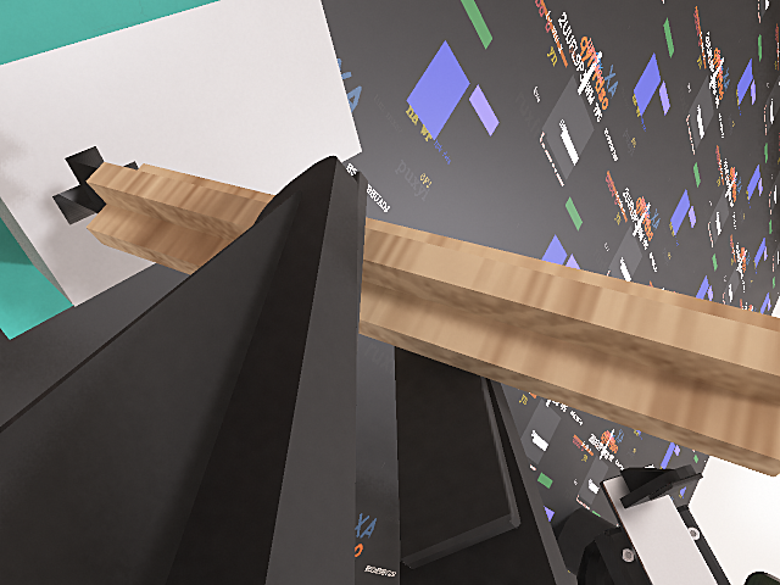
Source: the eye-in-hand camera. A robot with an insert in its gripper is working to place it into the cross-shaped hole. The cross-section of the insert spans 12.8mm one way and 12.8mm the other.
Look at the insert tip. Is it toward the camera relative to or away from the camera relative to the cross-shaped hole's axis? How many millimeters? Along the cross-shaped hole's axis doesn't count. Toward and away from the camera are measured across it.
toward, 1.5 mm
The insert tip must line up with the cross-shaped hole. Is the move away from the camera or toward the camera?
away
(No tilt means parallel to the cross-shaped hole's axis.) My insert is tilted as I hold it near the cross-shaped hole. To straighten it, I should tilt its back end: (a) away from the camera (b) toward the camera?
b
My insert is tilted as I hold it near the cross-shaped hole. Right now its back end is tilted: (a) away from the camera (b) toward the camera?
a
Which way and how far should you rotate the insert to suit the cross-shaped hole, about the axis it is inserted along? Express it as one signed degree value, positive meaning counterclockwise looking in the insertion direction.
-17.8°
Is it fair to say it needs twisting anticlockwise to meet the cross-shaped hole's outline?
No
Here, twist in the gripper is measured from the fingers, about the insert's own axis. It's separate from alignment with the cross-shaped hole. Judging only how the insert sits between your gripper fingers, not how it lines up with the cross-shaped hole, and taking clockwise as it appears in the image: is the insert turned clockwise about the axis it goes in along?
No
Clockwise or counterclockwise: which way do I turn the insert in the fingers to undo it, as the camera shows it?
clockwise
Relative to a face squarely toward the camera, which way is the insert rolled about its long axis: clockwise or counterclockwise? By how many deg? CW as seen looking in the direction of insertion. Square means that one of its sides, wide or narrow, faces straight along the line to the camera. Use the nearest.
clockwise, 28.7°
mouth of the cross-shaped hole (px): (103, 192)
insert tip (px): (119, 202)
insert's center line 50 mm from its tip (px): (428, 292)
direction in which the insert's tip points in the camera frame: [-0.88, -0.27, 0.40]
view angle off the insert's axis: 38.5°
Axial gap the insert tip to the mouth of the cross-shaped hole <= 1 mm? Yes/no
no
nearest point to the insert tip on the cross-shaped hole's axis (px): (130, 202)
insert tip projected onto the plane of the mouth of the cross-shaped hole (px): (92, 191)
